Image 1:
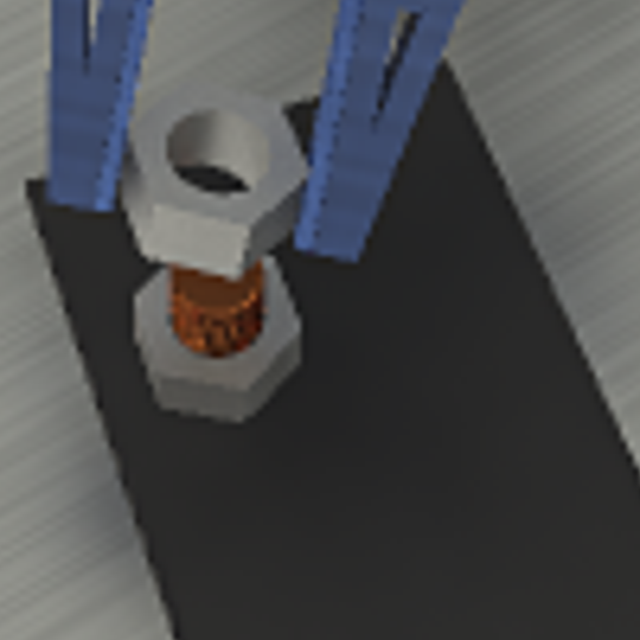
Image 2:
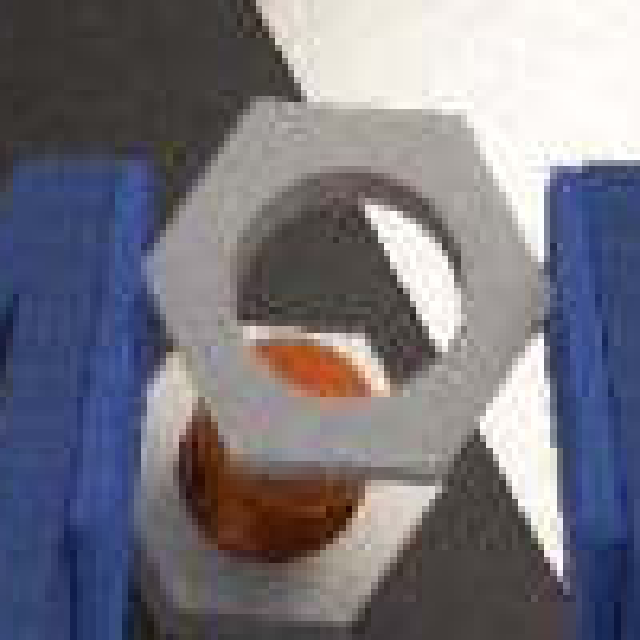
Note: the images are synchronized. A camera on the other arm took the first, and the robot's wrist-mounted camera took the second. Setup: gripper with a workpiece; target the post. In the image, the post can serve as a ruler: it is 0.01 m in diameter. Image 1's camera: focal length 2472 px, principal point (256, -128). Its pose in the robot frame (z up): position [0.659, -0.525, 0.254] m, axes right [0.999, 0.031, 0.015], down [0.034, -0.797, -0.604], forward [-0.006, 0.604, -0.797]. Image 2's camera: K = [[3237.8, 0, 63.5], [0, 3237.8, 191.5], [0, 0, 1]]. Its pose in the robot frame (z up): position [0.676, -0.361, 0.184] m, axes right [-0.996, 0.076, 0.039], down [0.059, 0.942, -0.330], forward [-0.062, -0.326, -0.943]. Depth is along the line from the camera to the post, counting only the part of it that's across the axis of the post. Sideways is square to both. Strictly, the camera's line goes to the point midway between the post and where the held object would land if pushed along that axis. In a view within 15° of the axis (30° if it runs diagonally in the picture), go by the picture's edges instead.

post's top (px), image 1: (217, 271)
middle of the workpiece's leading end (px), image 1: (205, 205)
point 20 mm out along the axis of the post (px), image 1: (218, 173)
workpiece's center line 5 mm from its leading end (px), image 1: (212, 174)
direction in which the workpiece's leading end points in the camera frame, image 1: [-0.15, 0.70, 0.69]
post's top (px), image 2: (289, 424)
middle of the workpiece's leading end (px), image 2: (347, 309)
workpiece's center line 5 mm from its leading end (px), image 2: (347, 294)
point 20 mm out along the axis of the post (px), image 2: (336, 308)
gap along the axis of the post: 16 mm
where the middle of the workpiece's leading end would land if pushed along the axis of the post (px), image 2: (310, 400)
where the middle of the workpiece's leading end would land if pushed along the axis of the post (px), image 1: (205, 281)
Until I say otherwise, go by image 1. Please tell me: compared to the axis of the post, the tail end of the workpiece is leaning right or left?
right
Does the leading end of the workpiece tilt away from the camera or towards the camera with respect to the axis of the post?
towards
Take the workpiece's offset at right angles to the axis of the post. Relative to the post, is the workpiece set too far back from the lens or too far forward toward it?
Too far forward toward the lens, 1 mm.
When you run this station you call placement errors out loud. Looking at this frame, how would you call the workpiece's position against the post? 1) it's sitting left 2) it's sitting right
1
